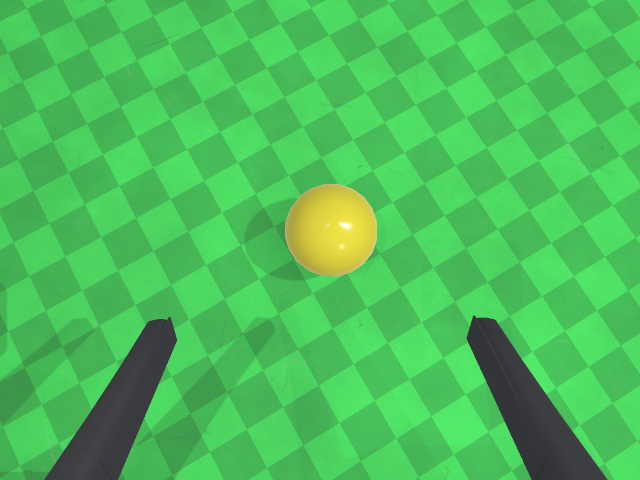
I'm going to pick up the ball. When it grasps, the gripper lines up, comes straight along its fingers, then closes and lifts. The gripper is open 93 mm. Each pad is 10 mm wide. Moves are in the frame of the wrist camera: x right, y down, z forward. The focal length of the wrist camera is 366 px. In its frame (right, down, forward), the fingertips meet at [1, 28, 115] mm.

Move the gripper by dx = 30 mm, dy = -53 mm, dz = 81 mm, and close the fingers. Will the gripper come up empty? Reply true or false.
true
